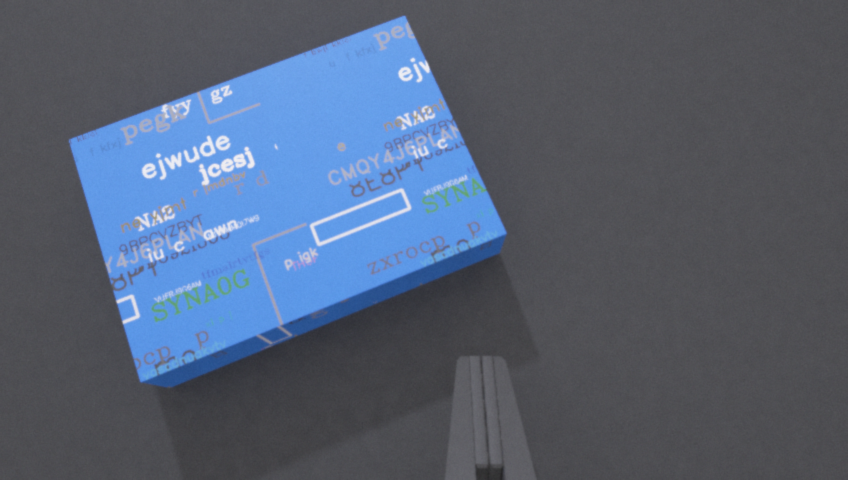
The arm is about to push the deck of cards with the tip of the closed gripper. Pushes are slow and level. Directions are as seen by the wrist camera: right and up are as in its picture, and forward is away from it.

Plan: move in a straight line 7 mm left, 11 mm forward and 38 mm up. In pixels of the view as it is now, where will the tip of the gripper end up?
(446, 189)

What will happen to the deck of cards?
It slides, and turns counterclockwise by about 20° (seen from above).
